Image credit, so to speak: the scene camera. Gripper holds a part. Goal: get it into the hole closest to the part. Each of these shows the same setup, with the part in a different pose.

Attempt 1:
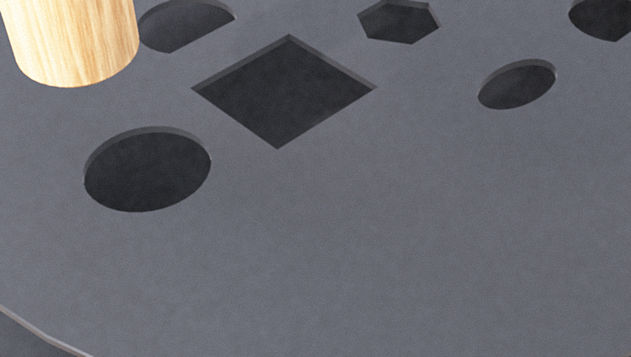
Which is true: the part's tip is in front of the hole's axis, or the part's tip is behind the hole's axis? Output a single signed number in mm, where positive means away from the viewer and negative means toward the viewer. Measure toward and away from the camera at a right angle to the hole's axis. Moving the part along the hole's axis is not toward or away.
8.7

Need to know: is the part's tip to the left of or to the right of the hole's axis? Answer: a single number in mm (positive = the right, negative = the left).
-8.6
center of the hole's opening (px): (147, 167)

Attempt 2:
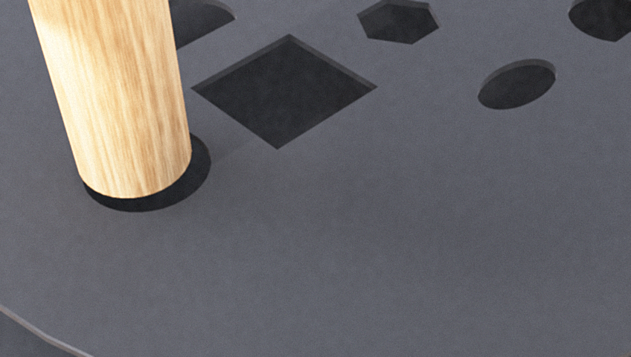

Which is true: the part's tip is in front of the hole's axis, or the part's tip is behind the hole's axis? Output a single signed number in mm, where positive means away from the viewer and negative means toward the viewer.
1.5

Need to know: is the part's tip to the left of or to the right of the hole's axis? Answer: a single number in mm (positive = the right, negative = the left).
-2.1
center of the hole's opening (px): (147, 167)

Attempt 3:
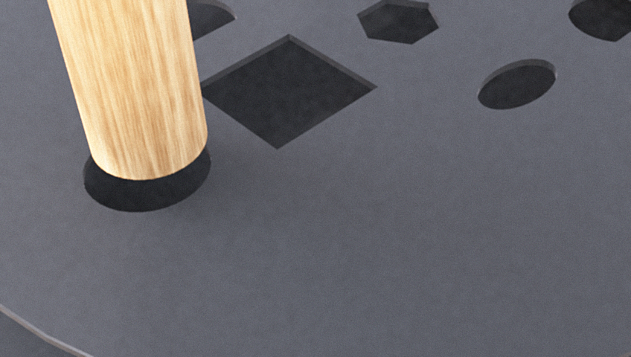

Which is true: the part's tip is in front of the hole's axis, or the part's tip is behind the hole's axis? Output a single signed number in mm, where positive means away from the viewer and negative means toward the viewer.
-1.1

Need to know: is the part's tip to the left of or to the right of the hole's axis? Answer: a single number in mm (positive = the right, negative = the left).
1.9
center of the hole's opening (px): (147, 167)

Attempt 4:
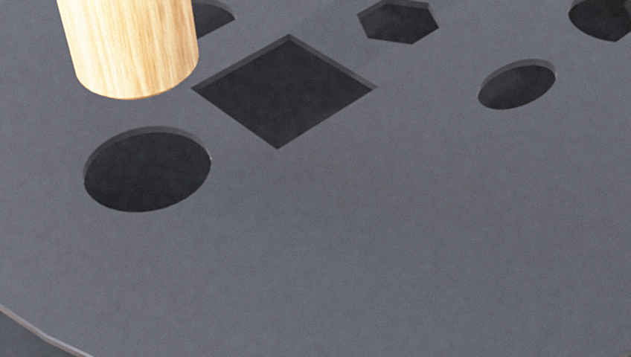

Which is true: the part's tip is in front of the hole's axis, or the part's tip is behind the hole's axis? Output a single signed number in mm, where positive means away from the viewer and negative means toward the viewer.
2.1

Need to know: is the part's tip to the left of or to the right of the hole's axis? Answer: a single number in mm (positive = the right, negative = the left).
2.8
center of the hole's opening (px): (147, 167)

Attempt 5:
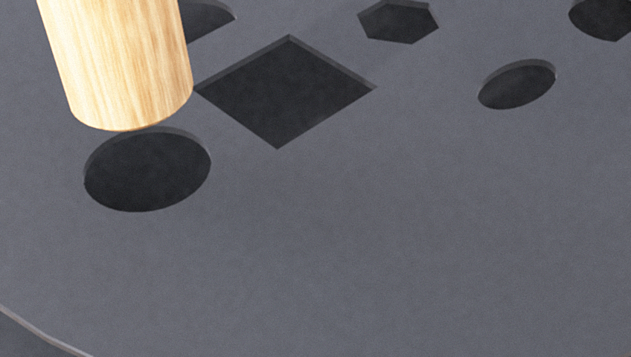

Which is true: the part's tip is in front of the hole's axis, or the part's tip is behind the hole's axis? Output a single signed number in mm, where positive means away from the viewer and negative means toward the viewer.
-3.9

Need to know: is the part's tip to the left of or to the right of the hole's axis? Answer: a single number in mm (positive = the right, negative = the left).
0.3
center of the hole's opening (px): (147, 167)

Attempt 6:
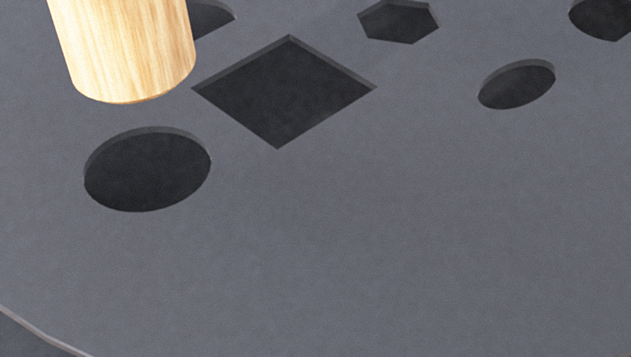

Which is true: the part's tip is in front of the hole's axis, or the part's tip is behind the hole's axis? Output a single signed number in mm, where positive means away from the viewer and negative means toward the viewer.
-1.3

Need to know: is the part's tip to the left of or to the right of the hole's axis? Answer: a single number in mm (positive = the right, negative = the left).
1.9
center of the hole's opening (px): (147, 167)

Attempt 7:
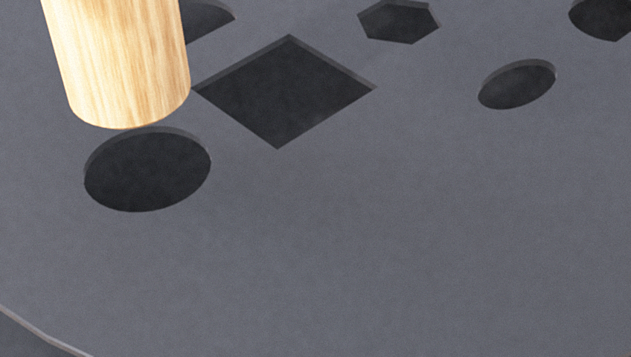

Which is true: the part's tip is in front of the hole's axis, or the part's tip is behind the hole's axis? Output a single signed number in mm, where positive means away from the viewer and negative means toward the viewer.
0.0

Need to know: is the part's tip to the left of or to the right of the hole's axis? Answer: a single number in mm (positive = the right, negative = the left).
0.0
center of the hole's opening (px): (147, 167)

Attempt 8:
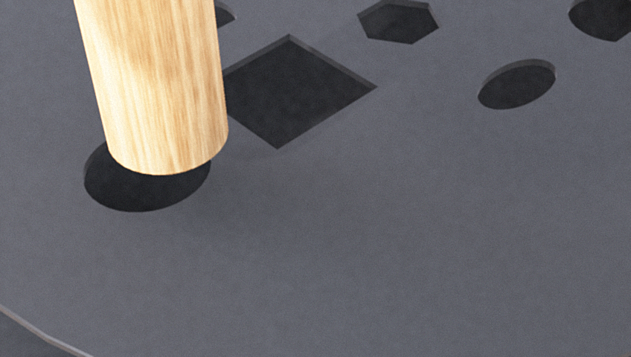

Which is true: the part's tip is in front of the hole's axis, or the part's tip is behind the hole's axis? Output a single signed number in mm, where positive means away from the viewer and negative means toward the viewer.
-7.0

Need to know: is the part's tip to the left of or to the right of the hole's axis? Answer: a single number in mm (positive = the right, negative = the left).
6.0
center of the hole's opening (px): (147, 167)
